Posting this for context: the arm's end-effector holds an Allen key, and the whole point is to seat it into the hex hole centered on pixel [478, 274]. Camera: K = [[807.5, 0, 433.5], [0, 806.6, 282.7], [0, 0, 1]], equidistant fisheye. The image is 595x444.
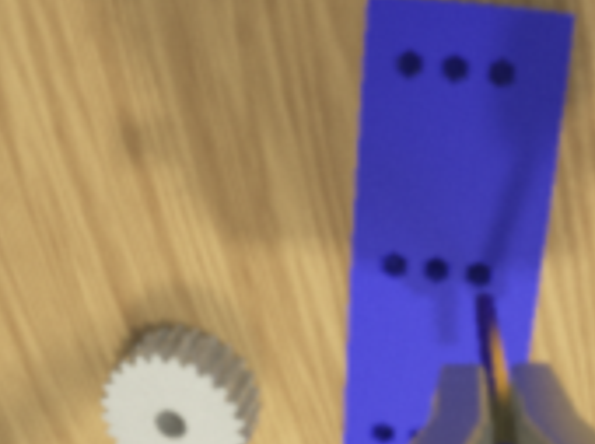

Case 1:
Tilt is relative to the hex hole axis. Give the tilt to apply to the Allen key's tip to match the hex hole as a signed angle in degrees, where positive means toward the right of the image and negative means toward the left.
+5°
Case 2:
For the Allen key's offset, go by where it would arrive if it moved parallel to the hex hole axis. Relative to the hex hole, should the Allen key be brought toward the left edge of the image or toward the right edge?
It should be brought toward the left edge.
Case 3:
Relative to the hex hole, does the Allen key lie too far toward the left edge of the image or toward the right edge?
It lies too far toward the right edge.
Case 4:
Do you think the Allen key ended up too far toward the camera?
No
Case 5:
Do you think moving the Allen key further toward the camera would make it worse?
No
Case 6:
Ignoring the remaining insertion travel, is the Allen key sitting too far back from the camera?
Yes.
